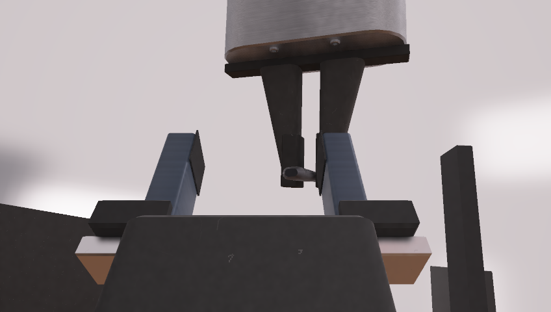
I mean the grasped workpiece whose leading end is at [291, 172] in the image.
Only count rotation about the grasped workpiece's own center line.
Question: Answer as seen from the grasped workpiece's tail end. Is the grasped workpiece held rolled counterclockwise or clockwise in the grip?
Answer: clockwise
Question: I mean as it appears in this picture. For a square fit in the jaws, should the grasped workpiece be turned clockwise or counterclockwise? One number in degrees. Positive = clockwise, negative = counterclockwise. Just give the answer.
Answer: 4.2
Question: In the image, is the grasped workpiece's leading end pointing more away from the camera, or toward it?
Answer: toward
